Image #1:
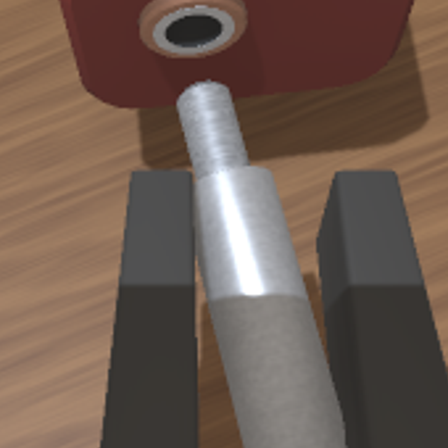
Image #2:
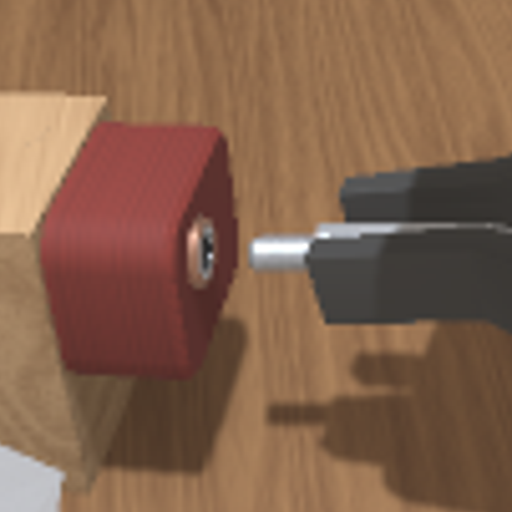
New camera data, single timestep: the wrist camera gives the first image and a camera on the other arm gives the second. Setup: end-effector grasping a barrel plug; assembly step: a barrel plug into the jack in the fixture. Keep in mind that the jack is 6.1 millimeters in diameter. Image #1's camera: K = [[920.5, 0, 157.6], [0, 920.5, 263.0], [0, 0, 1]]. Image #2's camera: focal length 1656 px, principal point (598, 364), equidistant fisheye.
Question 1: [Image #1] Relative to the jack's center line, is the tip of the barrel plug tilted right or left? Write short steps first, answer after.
Tip at (201, 91)
30 mm back along its center line: (277, 373)
If it were straight, that would be at (235, 379)
The difference has a component of 42.8 px right
At about 10.94 px/mm, that's 42.8 / 10.94 = 3.9 mm
Its tail end leans asin(3.9 / 30) = 7° that way, so its tip points left
Answer: Left
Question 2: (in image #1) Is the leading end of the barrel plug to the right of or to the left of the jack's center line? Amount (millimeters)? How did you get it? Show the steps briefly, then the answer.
Tip at (201, 91), jack at (193, 31)
Gap along the axis ≈ 7.1 mm
Pushed straight in, it lands at (193, 31)
Its miss has a component of 0.1 px right
Scale that way ≈ 9.58 px/mm
Offset = 0.1 / 9.58 = 0.0 mm
Answer: 0.0 mm
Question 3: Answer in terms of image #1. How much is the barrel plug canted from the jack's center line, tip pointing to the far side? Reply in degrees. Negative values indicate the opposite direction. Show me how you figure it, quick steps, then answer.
If it were straight, the barrel plug would be seen about 61° from end-on
It's seen about 62° from end-on
Its tail end leans 62 - 61 = 1° to the far side, so its tip points to the near side
Answer: -1
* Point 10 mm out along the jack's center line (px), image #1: (203, 116)
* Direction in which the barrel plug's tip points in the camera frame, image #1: [-0.22, -0.93, 0.31]
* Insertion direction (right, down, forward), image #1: [-0.09, -0.94, 0.33]
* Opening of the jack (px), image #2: (206, 252)
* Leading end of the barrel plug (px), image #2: (250, 254)
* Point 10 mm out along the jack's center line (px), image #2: (267, 255)
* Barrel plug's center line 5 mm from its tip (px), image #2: (281, 254)
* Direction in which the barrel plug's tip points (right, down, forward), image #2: [-1.00, 0.01, -0.09]
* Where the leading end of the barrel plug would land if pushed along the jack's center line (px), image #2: (206, 252)
